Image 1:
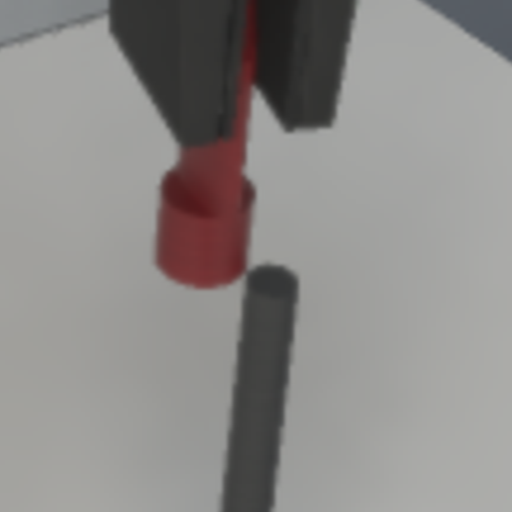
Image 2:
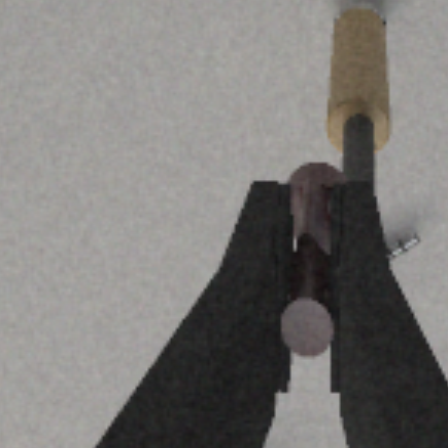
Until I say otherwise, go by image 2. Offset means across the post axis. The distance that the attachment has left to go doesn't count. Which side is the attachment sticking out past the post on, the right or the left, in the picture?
left

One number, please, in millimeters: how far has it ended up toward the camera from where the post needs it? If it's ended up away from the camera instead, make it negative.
+4.7 mm
